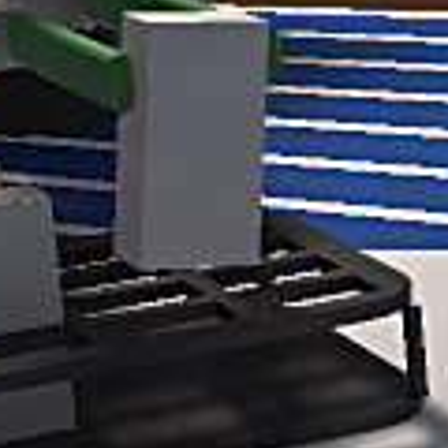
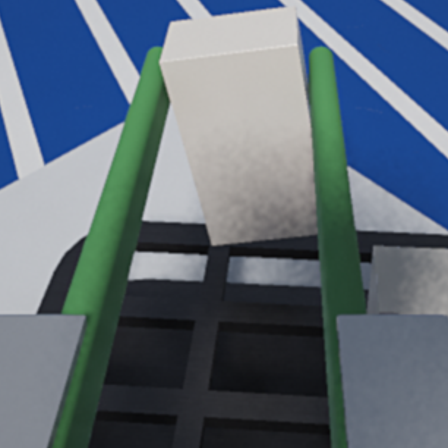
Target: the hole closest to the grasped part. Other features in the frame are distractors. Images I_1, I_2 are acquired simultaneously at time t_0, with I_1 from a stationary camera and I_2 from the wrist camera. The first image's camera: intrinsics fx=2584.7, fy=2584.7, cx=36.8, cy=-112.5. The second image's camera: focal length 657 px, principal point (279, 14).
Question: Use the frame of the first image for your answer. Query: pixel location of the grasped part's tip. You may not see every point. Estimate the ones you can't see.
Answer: (185, 260)

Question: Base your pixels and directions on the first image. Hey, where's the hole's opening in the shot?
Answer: (168, 320)

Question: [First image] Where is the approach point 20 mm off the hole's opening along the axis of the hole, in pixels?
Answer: (160, 243)

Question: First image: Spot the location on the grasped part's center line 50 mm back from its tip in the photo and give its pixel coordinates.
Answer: (193, 61)

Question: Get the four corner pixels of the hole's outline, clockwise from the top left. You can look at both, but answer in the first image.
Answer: (96, 323), (215, 300), (241, 317), (119, 340)

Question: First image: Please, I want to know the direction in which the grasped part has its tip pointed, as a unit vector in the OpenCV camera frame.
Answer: [-0.03, 1.00, 0.07]

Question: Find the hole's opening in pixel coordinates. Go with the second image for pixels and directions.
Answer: (282, 275)

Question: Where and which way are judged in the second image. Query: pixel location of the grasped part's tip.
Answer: (270, 214)

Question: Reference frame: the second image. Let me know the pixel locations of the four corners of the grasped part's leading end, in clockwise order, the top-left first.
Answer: (217, 197), (323, 186), (327, 233), (212, 245)

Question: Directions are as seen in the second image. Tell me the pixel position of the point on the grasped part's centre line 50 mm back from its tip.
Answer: (238, 70)

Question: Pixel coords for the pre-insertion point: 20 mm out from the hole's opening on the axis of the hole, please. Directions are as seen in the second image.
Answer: (282, 226)

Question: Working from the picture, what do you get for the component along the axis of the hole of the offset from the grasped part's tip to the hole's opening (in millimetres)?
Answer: 16.5 mm

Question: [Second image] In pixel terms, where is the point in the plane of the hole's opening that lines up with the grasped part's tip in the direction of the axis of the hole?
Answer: (270, 254)

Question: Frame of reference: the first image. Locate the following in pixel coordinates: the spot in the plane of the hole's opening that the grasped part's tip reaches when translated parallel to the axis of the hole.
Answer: (192, 324)

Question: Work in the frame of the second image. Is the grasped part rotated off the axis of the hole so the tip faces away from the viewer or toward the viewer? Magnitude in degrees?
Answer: Toward, 1 deg

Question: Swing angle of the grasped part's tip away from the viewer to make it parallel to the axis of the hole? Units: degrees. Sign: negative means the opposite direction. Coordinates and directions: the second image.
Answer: 1

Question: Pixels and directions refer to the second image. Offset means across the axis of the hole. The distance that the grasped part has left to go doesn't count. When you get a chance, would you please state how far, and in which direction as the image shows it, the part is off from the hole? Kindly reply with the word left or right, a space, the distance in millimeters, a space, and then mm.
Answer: left 3.3 mm

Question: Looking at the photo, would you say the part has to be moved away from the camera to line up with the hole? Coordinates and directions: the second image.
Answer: No

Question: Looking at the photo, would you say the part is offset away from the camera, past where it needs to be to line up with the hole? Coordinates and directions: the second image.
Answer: Yes

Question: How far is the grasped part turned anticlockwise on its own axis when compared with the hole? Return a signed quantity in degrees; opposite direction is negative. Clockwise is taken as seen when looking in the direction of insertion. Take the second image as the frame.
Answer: 3

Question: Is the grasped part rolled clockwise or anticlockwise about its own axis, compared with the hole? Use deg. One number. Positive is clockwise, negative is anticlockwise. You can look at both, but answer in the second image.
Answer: -3

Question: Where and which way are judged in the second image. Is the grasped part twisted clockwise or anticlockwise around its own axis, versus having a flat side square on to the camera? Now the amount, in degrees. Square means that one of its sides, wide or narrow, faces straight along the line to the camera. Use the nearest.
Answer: Clockwise, 10 deg

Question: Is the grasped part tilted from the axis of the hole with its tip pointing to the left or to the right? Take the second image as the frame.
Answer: Right

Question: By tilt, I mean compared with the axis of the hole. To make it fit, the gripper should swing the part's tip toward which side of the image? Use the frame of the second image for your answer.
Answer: Left
